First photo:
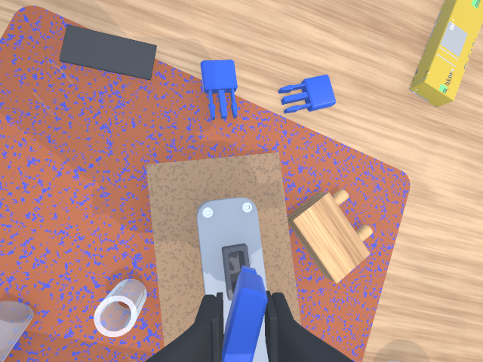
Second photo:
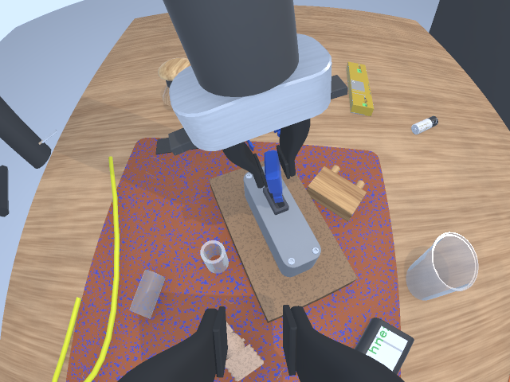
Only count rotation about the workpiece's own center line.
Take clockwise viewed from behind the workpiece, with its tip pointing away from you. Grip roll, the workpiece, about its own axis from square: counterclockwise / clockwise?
clockwise

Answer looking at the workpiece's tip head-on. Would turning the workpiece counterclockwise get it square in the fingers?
no

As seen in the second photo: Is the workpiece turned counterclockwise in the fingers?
no

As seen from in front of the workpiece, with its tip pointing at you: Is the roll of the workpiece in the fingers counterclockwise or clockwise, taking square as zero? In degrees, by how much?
17° counterclockwise
